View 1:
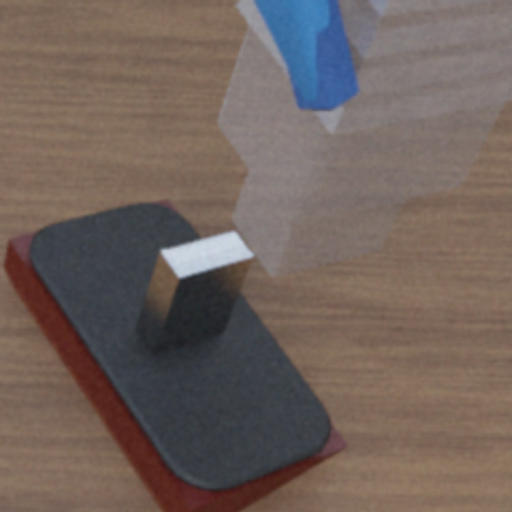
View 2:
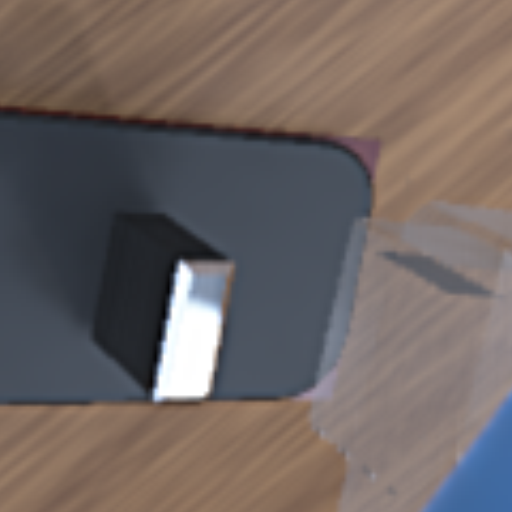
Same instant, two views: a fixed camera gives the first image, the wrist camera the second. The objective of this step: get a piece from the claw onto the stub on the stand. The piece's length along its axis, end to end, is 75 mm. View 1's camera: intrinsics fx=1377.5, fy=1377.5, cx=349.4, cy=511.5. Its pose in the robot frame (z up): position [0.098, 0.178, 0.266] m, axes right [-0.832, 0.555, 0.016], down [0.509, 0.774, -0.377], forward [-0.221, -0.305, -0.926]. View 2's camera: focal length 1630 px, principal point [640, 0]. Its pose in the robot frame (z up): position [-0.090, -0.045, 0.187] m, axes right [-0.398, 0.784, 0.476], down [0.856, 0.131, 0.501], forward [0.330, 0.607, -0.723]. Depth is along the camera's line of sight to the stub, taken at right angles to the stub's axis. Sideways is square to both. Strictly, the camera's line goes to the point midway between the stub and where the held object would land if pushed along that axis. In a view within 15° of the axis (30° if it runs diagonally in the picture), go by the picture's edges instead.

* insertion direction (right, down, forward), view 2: [-0.59, -0.15, 0.79]
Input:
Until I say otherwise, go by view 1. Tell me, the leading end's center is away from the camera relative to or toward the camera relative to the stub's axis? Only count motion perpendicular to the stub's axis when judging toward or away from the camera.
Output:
toward
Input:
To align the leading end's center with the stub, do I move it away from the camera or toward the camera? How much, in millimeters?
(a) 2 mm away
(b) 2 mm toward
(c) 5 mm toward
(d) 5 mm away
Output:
d
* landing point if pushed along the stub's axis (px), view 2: [321, 283]
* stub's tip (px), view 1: [209, 248]
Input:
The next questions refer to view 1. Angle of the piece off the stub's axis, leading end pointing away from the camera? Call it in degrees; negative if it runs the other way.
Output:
0
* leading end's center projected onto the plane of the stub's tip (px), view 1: [280, 297]
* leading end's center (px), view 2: [384, 324]
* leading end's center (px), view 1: [307, 234]
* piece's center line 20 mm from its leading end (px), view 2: [468, 379]
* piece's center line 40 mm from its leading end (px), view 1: [381, 63]
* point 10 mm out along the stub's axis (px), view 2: [230, 360]
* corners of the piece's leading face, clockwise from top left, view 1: [229, 218], [341, 193], [383, 250], [271, 279]
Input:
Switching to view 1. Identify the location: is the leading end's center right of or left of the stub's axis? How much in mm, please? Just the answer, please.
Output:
right, 16 mm
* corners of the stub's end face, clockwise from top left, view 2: [191, 274], [227, 275], [205, 393], [169, 394]
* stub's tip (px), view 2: [198, 334]
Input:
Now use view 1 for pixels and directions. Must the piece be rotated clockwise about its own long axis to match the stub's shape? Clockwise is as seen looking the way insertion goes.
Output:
no
